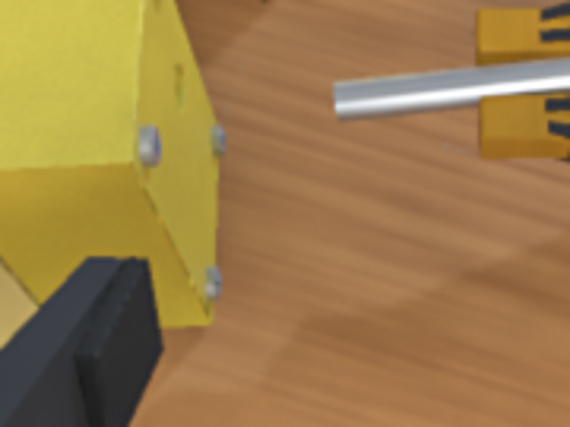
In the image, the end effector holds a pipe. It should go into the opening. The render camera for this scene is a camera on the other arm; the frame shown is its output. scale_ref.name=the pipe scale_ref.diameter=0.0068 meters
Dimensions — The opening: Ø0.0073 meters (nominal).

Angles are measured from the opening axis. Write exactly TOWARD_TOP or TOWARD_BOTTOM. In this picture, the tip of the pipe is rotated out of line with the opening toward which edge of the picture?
TOWARD_BOTTOM

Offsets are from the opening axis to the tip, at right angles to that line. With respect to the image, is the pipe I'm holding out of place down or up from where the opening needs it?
down
